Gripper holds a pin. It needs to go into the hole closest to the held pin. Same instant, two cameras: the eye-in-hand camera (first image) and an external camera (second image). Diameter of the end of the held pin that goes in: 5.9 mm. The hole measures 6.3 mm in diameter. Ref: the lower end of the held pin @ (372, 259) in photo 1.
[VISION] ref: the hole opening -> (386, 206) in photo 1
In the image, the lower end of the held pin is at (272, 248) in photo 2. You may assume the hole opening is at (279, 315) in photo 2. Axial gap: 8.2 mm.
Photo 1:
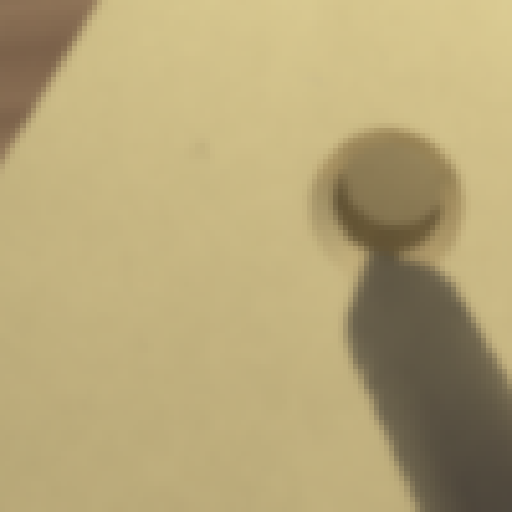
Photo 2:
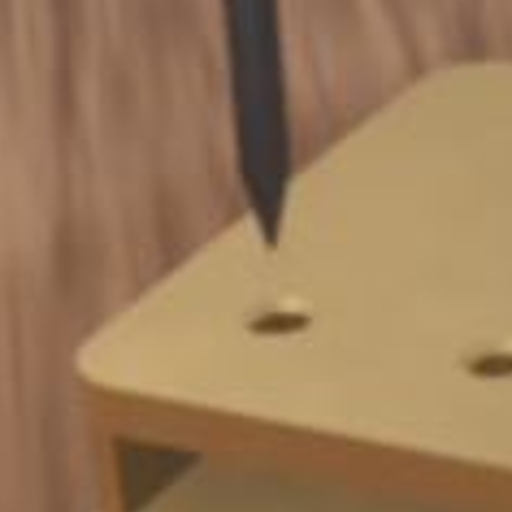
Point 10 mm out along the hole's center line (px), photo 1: (365, 273)
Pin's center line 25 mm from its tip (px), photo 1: (477, 468)
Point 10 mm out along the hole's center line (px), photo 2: (270, 233)
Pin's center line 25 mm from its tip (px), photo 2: (251, 19)
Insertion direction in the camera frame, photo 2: [0.04, 0.92, 0.39]
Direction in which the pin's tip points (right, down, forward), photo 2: [0.07, 0.99, 0.11]
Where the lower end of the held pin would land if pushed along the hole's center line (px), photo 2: (279, 315)
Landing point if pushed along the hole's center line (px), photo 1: (389, 206)

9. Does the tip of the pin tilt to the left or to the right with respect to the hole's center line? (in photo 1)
Left

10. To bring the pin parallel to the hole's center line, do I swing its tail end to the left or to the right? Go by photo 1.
Left

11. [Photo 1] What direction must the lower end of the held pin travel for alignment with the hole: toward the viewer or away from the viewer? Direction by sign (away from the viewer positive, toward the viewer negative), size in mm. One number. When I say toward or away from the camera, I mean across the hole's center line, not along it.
0

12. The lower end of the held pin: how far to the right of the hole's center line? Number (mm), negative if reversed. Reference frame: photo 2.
0

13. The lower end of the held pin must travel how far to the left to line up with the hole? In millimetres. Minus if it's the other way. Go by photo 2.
0
